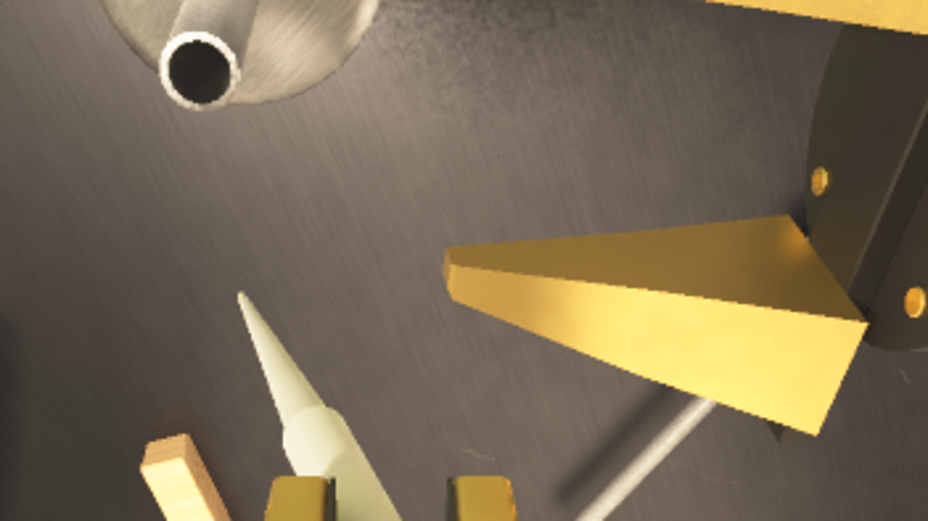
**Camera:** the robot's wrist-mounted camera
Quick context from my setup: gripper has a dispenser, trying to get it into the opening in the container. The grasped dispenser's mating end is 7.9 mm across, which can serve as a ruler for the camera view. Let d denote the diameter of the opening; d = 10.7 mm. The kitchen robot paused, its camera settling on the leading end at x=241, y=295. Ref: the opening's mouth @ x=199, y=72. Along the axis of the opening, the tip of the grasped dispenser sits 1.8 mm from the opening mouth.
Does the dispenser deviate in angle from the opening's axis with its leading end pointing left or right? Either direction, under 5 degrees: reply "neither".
Left
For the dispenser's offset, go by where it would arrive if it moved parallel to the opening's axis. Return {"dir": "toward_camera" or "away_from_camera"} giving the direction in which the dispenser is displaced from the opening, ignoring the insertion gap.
{"dir": "away_from_camera"}
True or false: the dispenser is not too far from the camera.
False
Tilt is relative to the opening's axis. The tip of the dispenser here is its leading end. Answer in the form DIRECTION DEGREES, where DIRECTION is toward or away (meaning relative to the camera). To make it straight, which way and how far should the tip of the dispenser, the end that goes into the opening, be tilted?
toward 11
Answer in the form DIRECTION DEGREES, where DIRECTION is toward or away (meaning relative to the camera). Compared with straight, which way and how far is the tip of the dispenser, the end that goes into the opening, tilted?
away 11
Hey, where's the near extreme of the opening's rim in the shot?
x=206, y=41
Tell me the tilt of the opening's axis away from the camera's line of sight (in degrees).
21 degrees
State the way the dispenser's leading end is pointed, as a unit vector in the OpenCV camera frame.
[-0.30, -0.54, 0.79]
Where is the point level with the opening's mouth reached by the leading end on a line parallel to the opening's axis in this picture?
x=242, y=291
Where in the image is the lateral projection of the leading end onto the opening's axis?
x=198, y=76
